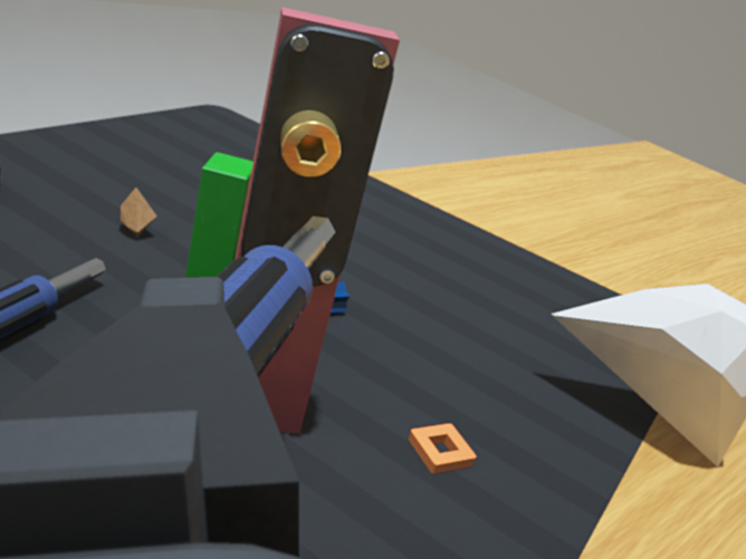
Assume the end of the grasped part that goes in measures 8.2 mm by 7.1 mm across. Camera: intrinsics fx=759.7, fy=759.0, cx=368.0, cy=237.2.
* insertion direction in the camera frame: [-0.13, -0.46, 0.88]
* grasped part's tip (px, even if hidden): (320, 229)
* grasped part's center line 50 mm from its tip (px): (249, 311)
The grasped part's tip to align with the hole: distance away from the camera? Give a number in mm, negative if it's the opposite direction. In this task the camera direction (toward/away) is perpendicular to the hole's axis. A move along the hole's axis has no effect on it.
-8.0
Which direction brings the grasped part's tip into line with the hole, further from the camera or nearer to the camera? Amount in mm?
nearer, 8.0 mm
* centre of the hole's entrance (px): (311, 150)
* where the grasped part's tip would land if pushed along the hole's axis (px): (311, 175)
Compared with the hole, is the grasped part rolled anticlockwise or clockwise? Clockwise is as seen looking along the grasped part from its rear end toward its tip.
anticlockwise
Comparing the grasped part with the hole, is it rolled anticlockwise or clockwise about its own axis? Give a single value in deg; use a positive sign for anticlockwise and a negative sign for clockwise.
11
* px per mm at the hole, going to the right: 3.4
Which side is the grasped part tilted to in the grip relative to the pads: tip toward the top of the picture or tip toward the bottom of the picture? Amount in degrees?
down, 6°
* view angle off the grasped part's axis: 26°
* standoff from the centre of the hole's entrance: 36.4 mm
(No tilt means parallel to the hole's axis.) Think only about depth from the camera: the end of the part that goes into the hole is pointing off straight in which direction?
Away from the camera
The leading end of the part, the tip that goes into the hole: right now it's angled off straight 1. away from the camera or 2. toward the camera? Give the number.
1
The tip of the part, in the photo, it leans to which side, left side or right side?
right
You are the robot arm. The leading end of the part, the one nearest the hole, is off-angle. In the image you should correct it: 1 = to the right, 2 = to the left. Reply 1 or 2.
2
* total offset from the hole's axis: 8.1 mm
